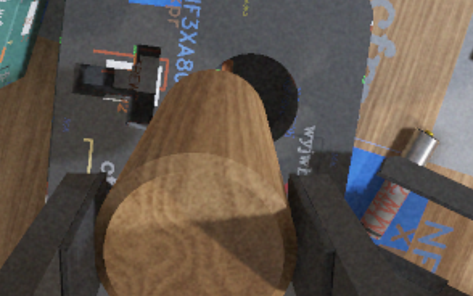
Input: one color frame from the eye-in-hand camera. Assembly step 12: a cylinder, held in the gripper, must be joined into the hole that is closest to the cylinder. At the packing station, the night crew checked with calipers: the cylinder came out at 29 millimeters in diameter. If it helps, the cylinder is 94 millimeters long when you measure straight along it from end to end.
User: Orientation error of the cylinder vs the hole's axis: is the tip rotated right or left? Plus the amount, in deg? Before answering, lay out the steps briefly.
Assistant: Tip at [212, 121]
50 mm back along its center line: [205, 171]
If it were straight, that would be at [211, 170]
The difference has a component of 6.3 px left
At about 5.01 px/mm, that's 6.3 / 5.01 = 1.3 mm
Its back end leans asin(1.3 / 50) = 1° that way, so its tip points right
Answer: 1° right

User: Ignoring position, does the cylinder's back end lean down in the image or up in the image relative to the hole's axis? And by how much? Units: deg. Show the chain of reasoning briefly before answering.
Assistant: Tip at [212, 121]
50 mm back along its center line: [205, 171]
If it were straight, that would be at [211, 170]
The difference has a component of 0.4 px down in the image
At about 4.81 px/mm, that's 0.4 / 4.81 = 0.1 mm
Its back end leans asin(0.1 / 50) = 0° that way
Answer: 0°

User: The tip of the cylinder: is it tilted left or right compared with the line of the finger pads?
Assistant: Right

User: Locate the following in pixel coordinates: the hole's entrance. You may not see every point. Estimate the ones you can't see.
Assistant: [250, 101]

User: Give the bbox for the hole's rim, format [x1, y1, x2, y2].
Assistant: [202, 53, 298, 148]

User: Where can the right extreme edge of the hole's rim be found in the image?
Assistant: [298, 101]

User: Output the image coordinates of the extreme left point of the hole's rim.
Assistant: [202, 101]

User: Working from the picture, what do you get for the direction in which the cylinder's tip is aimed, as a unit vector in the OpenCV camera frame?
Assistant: [0.06, -0.12, 0.99]

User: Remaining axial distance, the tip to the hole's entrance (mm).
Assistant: Can't tell exactly when looking along the axis: about 33 to 56 mm. A side view would help.

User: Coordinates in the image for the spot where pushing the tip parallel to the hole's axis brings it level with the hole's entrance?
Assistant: [212, 98]
